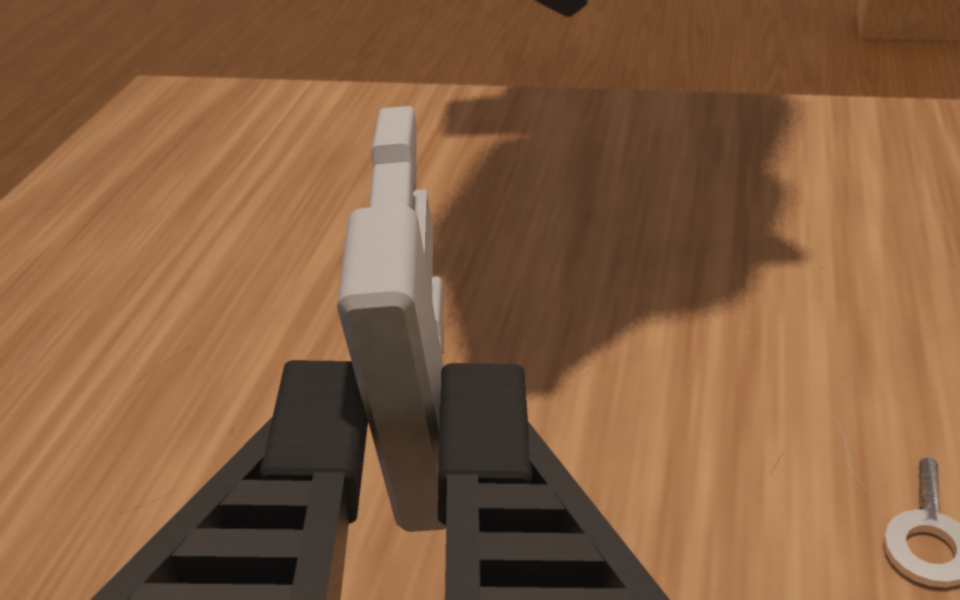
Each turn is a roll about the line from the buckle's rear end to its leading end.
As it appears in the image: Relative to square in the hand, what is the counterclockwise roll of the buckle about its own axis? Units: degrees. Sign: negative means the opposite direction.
7
